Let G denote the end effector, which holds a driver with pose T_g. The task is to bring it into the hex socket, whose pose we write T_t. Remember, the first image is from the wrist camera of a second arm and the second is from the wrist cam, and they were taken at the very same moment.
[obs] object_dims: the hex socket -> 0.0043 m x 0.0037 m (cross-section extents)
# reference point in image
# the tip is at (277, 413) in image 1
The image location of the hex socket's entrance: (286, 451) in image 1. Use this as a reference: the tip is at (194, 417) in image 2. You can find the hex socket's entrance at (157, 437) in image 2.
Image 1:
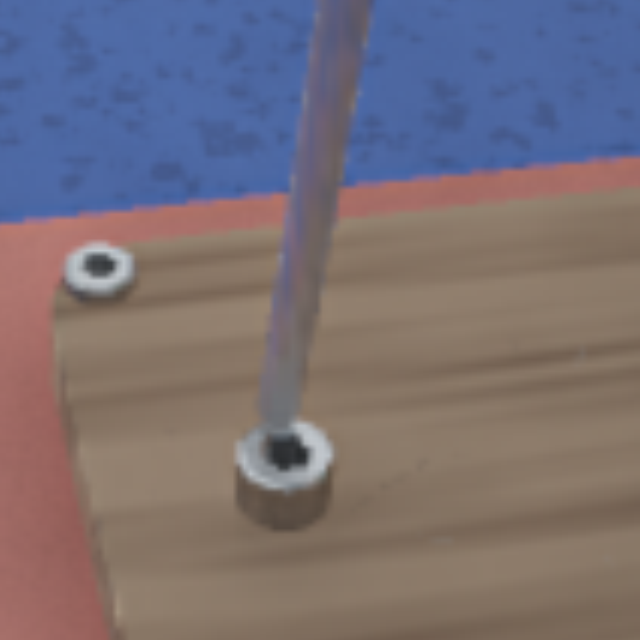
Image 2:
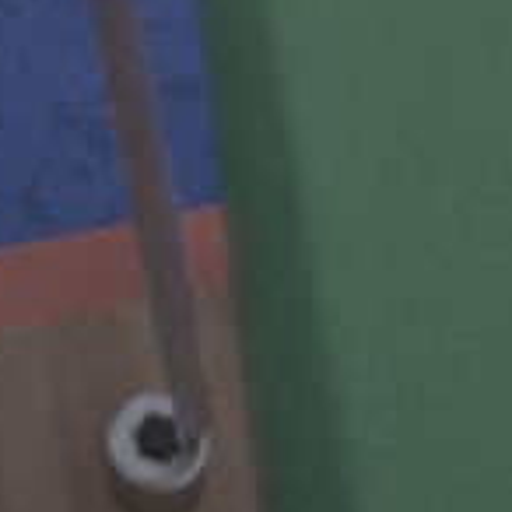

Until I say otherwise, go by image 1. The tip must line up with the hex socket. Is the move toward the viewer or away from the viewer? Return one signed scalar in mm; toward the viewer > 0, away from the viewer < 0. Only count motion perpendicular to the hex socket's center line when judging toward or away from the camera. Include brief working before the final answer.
Image 1: tip at (277, 413), hex socket at (286, 451)
Image 2: tip at (194, 417), hex socket at (157, 437)
Let g be the gap along the axis, d the offset away from image 1's camera, and s the offset to the right in image 1
s ≈ -1.1 mm
In image 1 it looks 3.1 mm out along the axis: 0.69 g + 0.73 d = 3.1
In image 2 it looks 3.0 mm across the axis (right is positive): 1.0 d = 3.0
Solving: g = 1.3 mm, d = 3.0 mm
So: +3.0

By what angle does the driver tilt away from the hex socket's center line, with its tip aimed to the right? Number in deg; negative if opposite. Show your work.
Tip at (277, 413)
30 mm back along its center line: (317, 172)
If it were straight, that would be at (301, 130)
The difference has a component of 19.7 px to the right
At about 13.62 px/mm, that's 19.7 / 13.62 = 1.4 mm
Its back end leans asin(1.4 / 30) = 3° that way, so its tip points to the left
So: -3

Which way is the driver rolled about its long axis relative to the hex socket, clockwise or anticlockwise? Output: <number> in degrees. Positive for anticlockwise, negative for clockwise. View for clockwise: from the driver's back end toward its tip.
-11

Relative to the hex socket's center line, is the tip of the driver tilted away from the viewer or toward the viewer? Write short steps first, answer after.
If it were straight, the driver would be seen about 44° from end-on
It's seen about 36° from end-on
Its back end leans 44 - 36 = 8° toward the viewer, so its tip points away from the viewer
So: away
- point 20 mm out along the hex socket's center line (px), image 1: (303, 272)
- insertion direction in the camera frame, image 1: [-0.03, 0.73, 0.68]
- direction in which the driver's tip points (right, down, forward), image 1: [-0.06, 0.62, 0.78]
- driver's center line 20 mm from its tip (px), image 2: (164, 264)
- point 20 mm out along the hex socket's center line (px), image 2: (162, 275)
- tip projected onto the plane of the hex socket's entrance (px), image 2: (194, 427)
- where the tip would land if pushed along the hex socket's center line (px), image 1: (276, 423)
